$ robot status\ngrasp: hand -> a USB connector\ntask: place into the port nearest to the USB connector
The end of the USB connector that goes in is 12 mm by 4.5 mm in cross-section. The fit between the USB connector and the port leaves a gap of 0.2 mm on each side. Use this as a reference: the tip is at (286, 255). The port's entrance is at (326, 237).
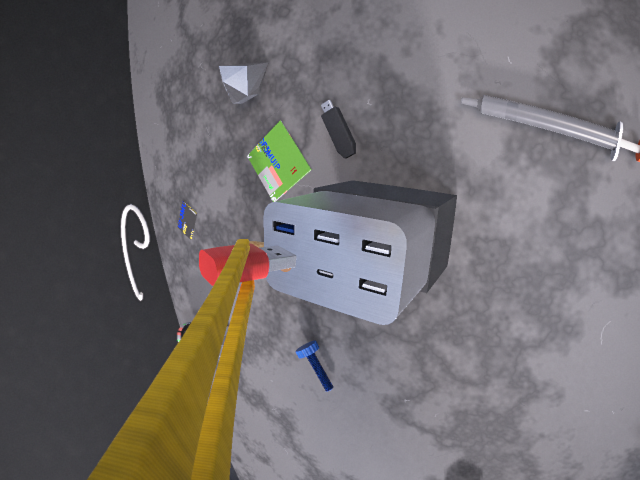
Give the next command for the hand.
Swing the USB connector's back end 12° down in the image and 12° towards the camera, pivoting on its tip. Roll it 3° counterclockwise, as seen from its back end. Shift the USB connector 2 mm towards the camera. Then slide it straight in.

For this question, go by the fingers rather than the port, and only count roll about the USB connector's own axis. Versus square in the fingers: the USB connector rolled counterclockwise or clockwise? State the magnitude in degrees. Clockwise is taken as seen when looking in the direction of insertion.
Counterclockwise, 7°

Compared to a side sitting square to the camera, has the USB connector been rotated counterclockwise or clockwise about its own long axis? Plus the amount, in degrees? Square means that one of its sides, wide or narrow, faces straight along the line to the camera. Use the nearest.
Clockwise, 24°

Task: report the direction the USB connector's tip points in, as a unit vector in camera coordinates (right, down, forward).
[0.76, -0.10, 0.64]

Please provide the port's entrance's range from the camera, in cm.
14.4 cm

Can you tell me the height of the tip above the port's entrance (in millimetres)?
24 mm

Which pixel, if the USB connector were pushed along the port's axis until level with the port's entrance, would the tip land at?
(322, 240)

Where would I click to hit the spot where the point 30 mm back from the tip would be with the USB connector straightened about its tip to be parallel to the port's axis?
(225, 282)
